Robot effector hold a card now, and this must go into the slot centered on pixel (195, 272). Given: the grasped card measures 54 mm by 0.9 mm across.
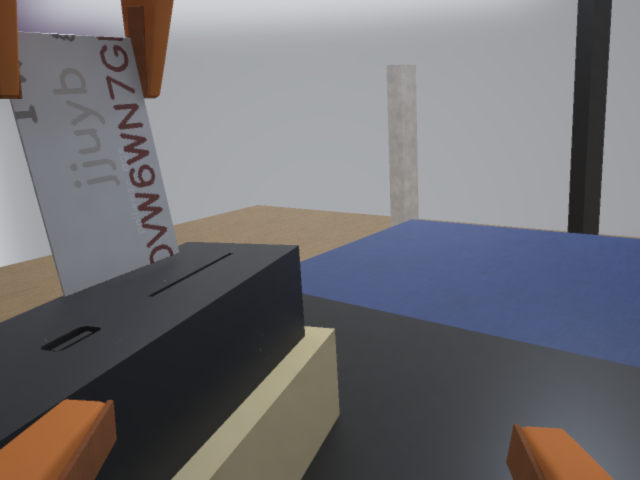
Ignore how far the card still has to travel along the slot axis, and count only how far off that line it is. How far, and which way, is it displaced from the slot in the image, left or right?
24.1 mm left

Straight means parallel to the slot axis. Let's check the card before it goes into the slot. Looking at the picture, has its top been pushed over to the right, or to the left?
Left

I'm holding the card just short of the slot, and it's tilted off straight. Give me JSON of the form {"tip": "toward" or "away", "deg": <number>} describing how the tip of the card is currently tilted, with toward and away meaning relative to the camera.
{"tip": "toward", "deg": 4}

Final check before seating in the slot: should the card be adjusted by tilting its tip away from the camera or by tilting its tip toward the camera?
It should be adjusted by tilting its tip 4° away from the camera.

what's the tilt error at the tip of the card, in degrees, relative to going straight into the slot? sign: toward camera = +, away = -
+4°

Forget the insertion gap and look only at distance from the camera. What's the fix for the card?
Move it toward the camera.
